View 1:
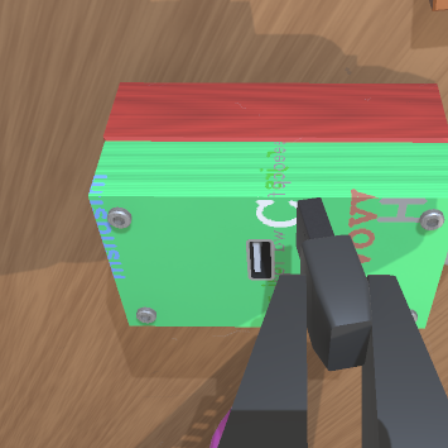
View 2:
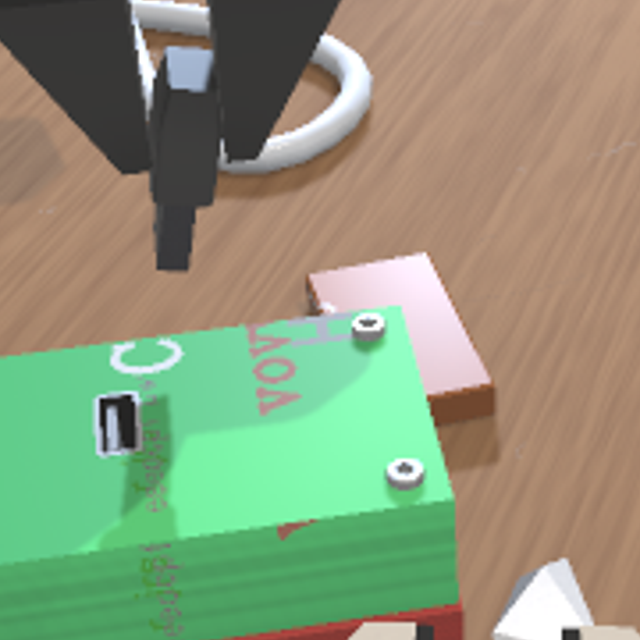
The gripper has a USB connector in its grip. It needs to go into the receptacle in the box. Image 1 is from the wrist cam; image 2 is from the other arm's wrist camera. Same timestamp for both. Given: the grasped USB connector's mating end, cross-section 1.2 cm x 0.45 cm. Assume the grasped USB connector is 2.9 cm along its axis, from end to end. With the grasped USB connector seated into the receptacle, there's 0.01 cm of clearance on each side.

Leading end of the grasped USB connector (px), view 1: (307, 222)
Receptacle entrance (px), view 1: (260, 260)
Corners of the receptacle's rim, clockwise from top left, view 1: (249, 241), (270, 241), (271, 278), (251, 278)
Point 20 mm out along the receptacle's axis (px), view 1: (257, 330)
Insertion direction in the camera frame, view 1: [0.01, -0.78, 0.63]
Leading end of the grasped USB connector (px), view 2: (170, 249)
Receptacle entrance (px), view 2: (117, 423)
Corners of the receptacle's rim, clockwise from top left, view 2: (99, 398), (133, 393), (137, 448), (101, 453)
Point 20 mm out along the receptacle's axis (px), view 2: (97, 303)
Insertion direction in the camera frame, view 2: [0.03, 0.82, 0.57]
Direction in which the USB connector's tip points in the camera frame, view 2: [-0.18, 0.83, 0.52]
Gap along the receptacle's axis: 11.8 mm
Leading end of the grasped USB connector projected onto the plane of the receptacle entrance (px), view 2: (180, 316)
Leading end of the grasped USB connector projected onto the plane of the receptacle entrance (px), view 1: (306, 180)

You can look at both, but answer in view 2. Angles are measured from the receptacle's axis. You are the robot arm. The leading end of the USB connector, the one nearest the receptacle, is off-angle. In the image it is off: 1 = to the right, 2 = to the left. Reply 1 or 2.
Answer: 2

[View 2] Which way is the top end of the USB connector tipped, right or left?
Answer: It's tipped right.

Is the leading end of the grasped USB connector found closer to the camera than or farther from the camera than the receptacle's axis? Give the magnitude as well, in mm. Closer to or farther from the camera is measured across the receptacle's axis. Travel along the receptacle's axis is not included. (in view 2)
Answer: Farther, 23.1 mm

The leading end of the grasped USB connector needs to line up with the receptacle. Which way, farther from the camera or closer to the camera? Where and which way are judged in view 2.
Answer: Closer

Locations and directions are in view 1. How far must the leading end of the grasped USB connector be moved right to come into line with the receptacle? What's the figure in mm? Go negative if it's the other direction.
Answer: -9.6

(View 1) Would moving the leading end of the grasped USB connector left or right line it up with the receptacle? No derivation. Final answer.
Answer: Left
